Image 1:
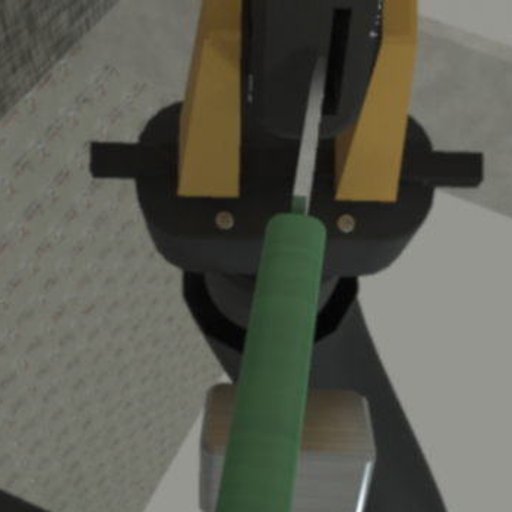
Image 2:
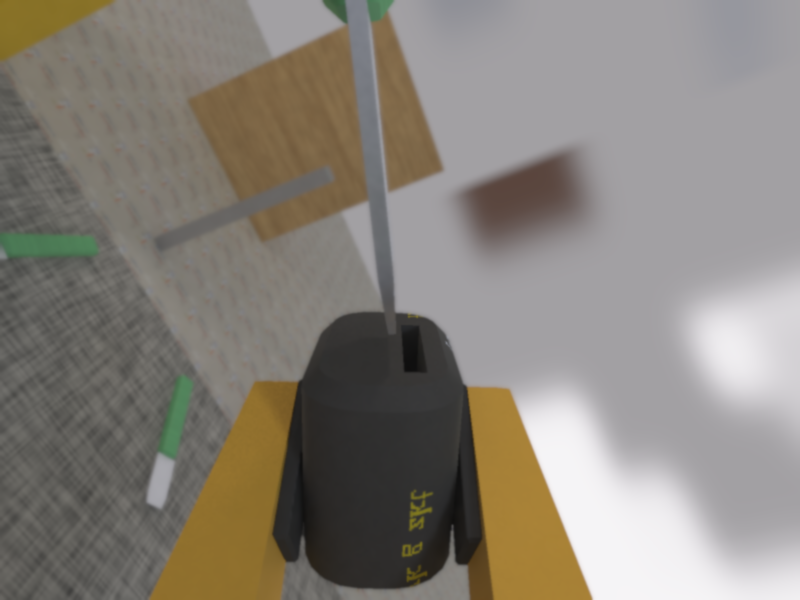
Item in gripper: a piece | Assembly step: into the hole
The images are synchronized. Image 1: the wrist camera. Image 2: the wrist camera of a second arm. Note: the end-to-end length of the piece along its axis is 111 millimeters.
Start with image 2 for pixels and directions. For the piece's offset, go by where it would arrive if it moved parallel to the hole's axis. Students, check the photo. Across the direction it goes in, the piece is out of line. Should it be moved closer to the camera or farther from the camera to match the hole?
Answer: Farther
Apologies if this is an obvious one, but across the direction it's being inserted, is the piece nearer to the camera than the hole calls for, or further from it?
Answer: nearer
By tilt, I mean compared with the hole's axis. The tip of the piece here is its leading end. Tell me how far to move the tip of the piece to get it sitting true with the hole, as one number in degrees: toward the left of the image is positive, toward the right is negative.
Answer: 7°
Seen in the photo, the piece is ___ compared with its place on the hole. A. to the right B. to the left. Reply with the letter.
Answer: B
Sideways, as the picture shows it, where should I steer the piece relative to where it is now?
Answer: Further right
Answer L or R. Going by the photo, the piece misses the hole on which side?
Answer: L
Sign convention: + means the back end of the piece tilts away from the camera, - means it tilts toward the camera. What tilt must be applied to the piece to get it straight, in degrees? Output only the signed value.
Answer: +5
